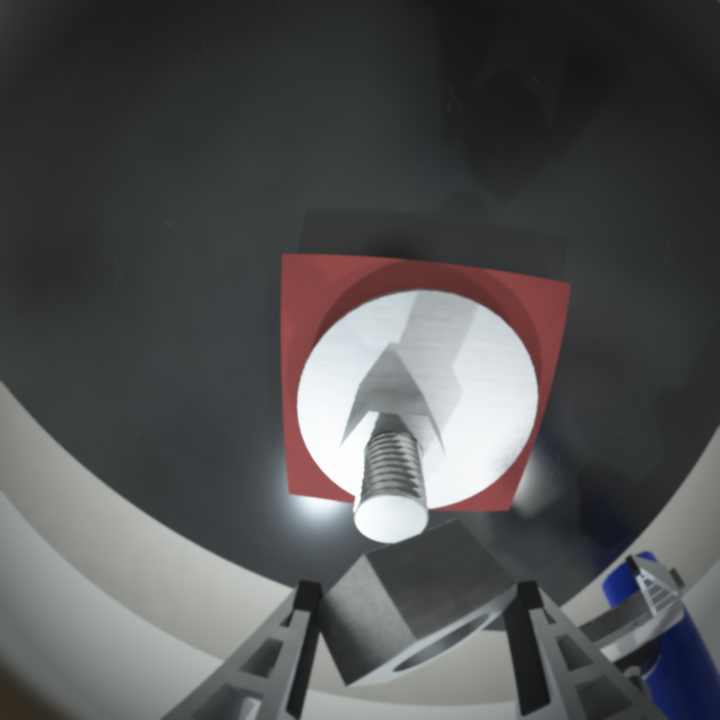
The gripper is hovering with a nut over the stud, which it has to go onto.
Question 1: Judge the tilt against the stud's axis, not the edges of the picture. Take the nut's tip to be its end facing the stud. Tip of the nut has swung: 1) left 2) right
1
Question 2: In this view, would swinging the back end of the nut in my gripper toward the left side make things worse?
No
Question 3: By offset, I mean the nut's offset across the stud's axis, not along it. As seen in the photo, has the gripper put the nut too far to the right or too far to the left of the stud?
It has put it too far to the right.
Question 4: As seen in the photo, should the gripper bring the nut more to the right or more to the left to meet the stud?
It should bring it more to the left.
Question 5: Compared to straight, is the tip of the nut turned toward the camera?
Yes
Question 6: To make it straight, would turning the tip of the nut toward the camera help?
No
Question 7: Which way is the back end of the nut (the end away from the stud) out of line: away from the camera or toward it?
Away from the camera
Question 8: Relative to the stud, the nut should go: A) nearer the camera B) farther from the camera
B
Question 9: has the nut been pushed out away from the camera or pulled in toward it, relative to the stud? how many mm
pulled in toward the camera, 4.1 mm
